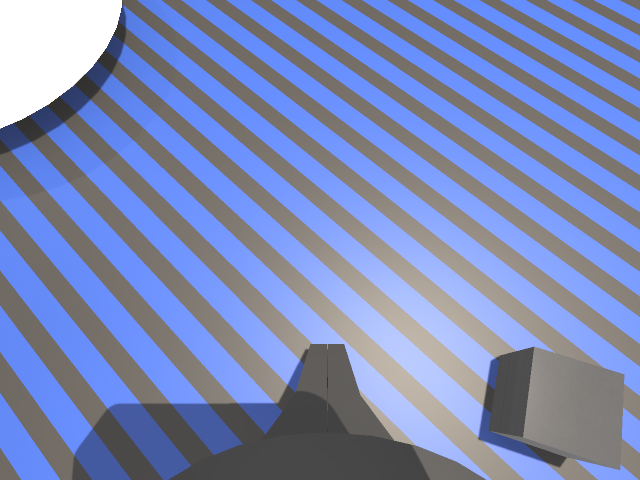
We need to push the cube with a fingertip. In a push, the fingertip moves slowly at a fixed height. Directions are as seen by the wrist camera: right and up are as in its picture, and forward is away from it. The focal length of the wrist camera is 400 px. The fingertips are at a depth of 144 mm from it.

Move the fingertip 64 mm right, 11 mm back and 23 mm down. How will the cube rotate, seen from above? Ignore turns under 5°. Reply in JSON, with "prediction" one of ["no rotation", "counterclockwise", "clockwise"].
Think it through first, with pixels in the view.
The push goes from (327, 356) to (520, 436).
In the view, it goes mostly right.
The center of mass is at (551, 404). Projected to the push's height, it's at (539, 404).
The push's line passes below the center of mass.
Pushing right, below the center of mass, turns it counterclockwise.
Answer: {"prediction": "counterclockwise"}
